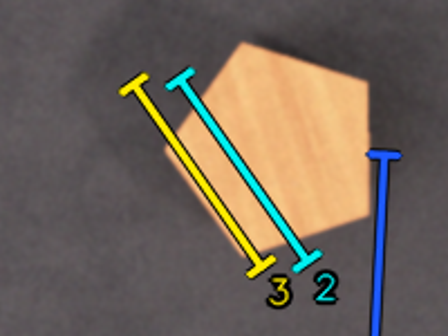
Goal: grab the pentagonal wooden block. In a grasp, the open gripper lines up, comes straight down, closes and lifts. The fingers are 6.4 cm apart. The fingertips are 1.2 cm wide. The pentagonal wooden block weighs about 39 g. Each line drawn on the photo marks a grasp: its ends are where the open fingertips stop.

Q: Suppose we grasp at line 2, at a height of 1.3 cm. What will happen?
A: It's held firmly, and lifts cleanly.
